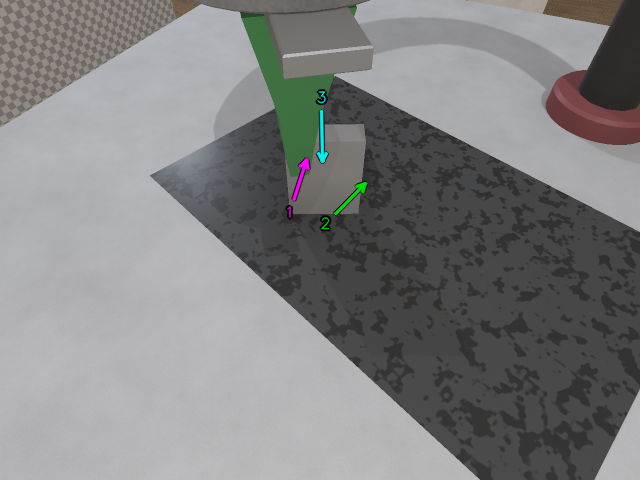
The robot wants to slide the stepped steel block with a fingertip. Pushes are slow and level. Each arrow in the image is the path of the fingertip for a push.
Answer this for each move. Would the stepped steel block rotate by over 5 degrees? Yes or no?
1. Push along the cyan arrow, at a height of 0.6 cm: No
